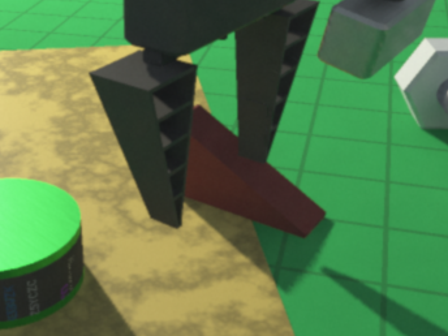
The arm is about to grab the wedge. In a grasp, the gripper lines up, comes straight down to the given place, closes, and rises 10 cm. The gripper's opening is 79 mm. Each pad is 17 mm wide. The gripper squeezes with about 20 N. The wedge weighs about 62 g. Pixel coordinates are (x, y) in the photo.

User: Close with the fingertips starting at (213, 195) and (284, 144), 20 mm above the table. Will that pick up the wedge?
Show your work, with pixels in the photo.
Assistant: Way in: clear.
The fingers overlap it by 14 mm from their tips.
Width at the pads: 29 mm
Once gripped, the pads press on it head-on.
Weight: about 62 g
Center of mass: (228, 173), 10 mm horizontally from the middle of where it's gripped
The pads can hold that.
Answer: Yes
